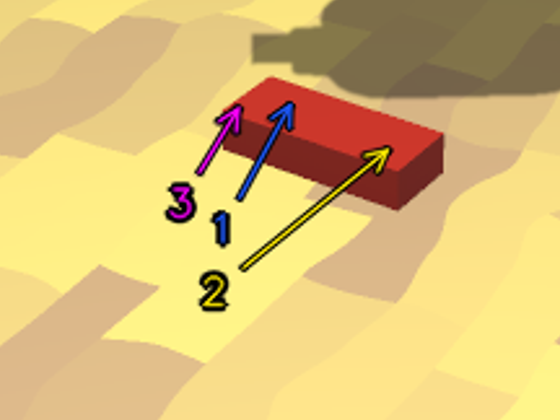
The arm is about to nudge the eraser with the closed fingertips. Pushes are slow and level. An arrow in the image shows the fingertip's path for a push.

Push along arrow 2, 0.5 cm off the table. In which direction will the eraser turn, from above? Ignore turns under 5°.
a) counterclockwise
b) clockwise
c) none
a
